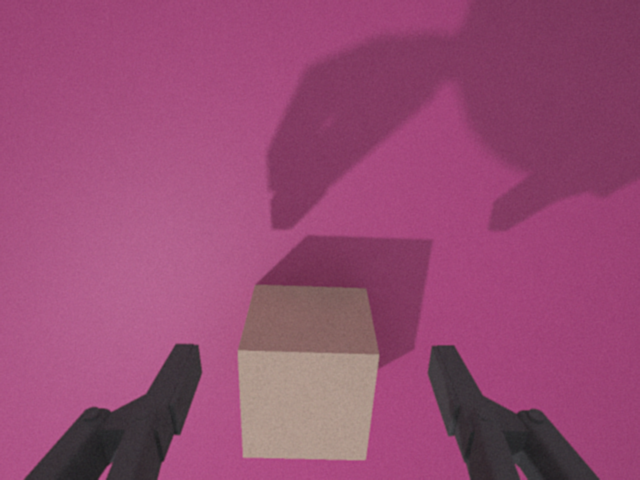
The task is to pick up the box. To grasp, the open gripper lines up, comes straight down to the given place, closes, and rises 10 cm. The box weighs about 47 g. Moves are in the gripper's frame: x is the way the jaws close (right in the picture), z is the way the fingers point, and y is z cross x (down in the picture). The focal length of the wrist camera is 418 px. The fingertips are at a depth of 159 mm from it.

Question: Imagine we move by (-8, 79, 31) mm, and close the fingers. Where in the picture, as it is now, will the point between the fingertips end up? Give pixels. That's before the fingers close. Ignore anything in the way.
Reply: (299, 436)

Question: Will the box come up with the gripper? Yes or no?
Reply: No
